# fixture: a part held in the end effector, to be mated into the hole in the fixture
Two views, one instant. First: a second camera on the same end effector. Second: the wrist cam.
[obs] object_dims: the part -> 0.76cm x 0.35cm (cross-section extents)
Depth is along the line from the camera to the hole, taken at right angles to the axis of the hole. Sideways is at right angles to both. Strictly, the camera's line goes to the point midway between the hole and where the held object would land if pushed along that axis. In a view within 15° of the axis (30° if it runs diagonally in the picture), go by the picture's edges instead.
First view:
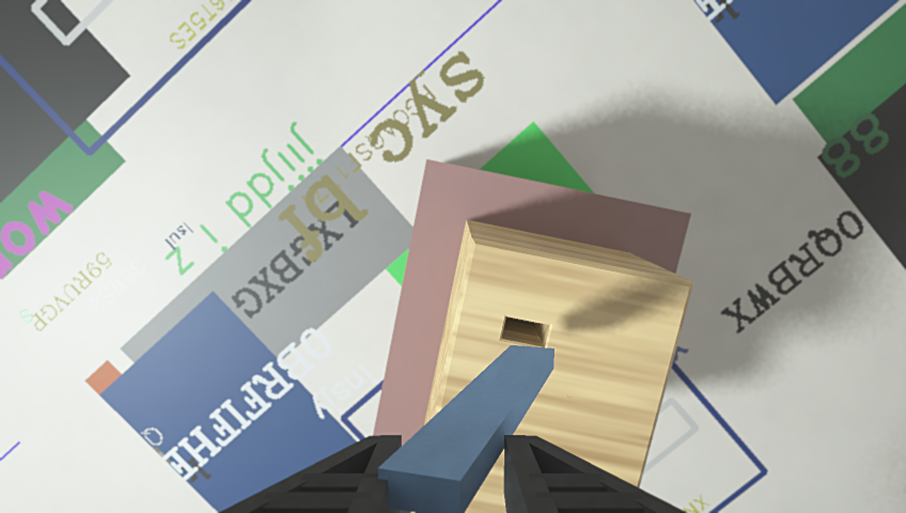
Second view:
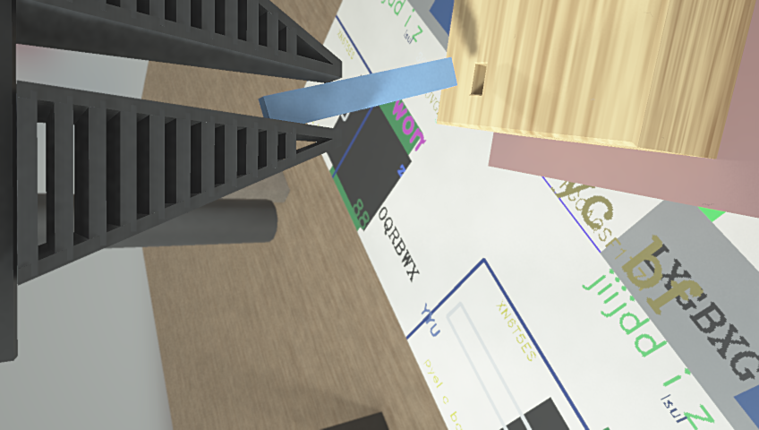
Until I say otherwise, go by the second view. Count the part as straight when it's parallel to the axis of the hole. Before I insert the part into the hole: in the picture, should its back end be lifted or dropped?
Lifted
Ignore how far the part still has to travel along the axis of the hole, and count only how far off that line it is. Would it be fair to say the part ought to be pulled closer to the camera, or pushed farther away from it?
pushed
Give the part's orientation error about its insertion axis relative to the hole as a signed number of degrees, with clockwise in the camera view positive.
-12°
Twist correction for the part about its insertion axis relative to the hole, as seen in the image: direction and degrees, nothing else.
clockwise 12°
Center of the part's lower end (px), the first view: (532, 356)
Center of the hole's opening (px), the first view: (525, 332)
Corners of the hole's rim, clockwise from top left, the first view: (506, 316), (550, 325), (545, 347), (501, 339)
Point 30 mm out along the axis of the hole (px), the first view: (551, 388)
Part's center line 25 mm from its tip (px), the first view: (497, 397)
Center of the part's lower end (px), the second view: (450, 72)
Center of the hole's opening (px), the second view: (478, 78)
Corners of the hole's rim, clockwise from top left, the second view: (474, 63), (486, 63), (481, 94), (469, 93)
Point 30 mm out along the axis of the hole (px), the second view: (395, 60)
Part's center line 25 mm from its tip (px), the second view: (375, 89)
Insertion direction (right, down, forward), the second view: [0.81, 0.00, 0.59]
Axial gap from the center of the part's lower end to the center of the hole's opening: 11.9 mm
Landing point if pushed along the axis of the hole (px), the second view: (480, 79)
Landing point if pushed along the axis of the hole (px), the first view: (524, 337)
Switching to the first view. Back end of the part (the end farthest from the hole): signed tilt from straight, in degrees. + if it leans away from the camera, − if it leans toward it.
-12°
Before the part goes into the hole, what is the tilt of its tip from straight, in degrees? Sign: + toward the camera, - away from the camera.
-12°
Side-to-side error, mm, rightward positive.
-0.7 mm
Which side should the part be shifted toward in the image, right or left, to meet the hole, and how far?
Right, 0.7 mm
